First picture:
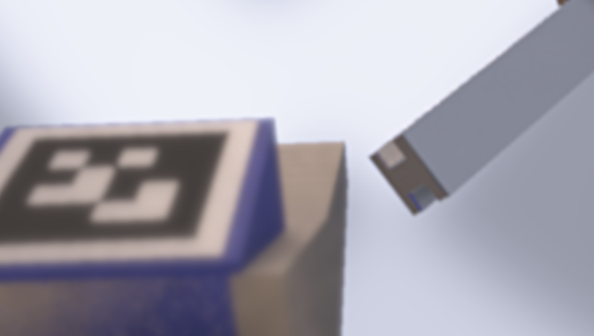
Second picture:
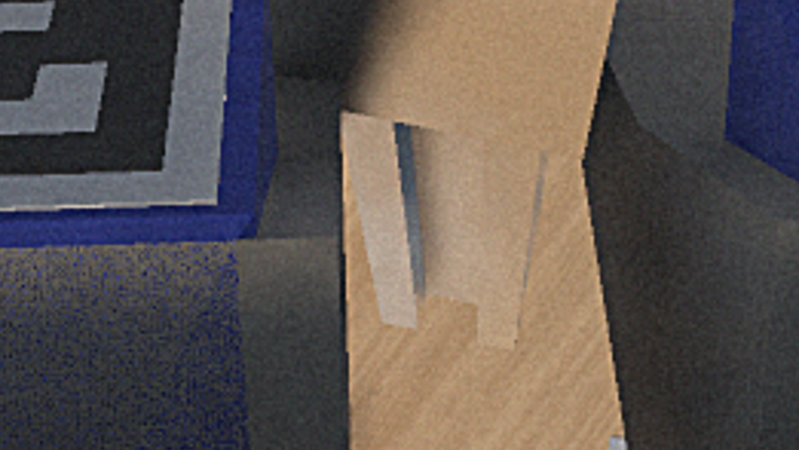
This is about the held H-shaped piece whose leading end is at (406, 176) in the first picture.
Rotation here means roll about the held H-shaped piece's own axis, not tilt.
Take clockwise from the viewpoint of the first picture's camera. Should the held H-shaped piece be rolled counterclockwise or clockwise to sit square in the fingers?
Clockwise

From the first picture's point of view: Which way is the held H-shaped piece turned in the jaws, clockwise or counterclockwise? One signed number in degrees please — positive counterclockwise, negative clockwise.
14
